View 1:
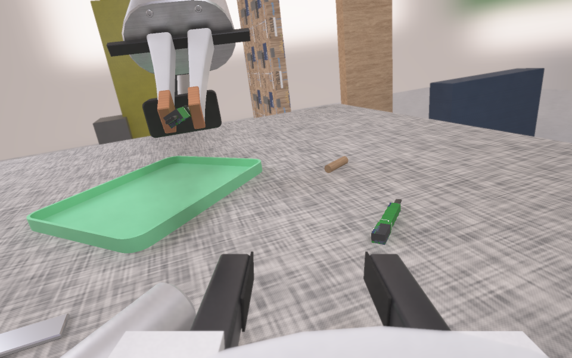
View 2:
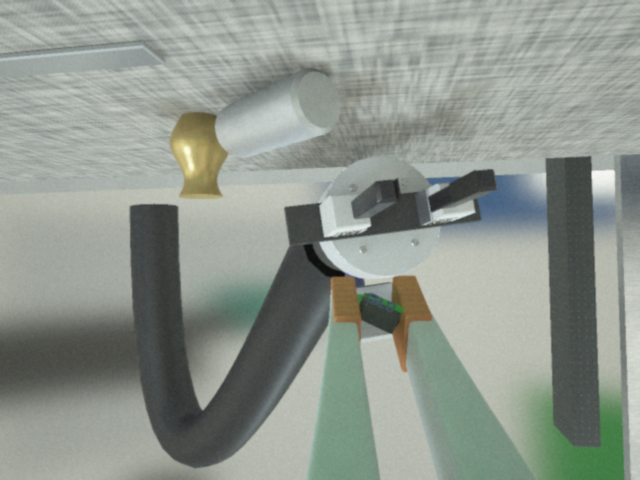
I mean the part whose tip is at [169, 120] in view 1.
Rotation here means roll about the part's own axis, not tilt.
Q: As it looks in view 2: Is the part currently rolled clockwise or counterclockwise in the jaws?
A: clockwise

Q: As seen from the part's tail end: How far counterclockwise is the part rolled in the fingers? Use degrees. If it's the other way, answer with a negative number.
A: -26
